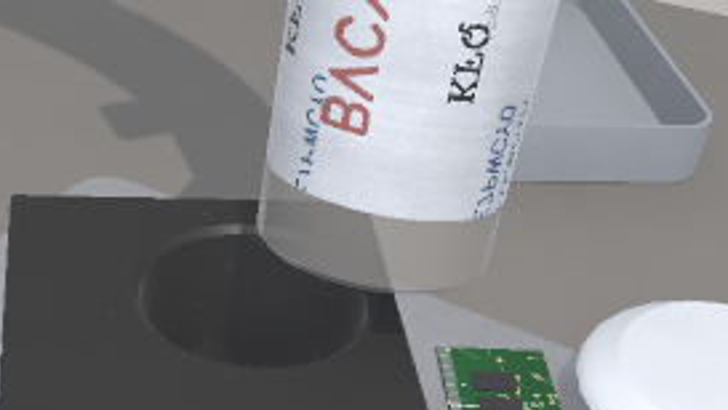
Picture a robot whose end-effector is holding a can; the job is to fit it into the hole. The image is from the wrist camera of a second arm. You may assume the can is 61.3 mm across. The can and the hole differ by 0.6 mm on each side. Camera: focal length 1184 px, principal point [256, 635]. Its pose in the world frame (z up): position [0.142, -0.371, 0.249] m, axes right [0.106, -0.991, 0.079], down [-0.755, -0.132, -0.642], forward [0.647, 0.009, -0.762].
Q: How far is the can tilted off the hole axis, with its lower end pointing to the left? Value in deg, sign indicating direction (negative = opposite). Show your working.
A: Lower end at [370, 247]
50 mm back along its center line: [412, 43]
If it were straight, that would be at [403, 55]
The difference has a component of 9.5 px to the right
At about 4.26 px/mm, that's 9.5 / 4.26 = 2.2 mm
Its upper end leans asin(2.2 / 50) = 3° that way, so its lower end points to the left
=> 3
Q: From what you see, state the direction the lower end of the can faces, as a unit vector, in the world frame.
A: [-0.18, 0.04, -0.98]
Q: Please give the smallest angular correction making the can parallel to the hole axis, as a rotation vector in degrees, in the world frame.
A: [-3, -11, 0]
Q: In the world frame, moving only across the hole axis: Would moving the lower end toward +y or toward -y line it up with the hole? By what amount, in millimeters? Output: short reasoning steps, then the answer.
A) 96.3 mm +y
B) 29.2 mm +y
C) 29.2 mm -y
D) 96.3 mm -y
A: Move to the right ≈ -29.2 mm, along [0.00, -1.00, 0.00]
Move further from the camera ≈ -5.7 mm, along [1.00, 0.00, 0.00]
y: -29.2 × -1.0 + -5.7 × 0.0 = 29.2 mm
=> B
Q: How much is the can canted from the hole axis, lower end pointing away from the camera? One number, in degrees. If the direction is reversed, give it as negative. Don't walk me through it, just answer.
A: -11
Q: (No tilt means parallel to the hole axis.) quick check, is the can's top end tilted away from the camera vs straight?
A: yes
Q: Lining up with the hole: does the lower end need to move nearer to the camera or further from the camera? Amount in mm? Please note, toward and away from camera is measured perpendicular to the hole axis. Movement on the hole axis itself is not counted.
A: Nearer, 5.7 mm
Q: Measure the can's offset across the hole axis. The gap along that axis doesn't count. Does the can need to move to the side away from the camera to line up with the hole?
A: No
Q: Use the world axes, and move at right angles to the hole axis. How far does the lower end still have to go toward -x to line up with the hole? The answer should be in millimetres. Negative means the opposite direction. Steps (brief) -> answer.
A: Move to the right ≈ -29.2 mm, along [0.00, -1.00, 0.00]
Move further from the camera ≈ -5.7 mm, along [1.00, 0.00, 0.00]
x: -29.2 × 0.0 + -5.7 × 1.0 = -5.7 mm
=> 5.7
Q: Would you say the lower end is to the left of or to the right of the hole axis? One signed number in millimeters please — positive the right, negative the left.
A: 29.2
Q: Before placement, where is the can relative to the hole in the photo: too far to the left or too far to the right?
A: It's too far to the right.
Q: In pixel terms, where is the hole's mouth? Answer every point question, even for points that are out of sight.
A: [254, 291]
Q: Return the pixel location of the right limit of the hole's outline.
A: [369, 305]
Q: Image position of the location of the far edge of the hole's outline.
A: [265, 229]
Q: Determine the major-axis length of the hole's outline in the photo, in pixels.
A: 231 px
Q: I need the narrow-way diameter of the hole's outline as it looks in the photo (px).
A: 132 px
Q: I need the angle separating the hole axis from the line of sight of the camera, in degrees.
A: 56°
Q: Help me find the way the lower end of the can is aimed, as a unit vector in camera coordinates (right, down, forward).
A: [-0.14, 0.76, 0.63]
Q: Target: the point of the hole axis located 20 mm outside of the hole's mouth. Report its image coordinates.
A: [260, 224]
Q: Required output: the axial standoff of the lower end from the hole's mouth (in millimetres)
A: 13.9 mm
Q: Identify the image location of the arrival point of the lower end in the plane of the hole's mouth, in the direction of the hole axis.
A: [362, 292]
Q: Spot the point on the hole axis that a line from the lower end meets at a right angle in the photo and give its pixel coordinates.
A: [258, 245]
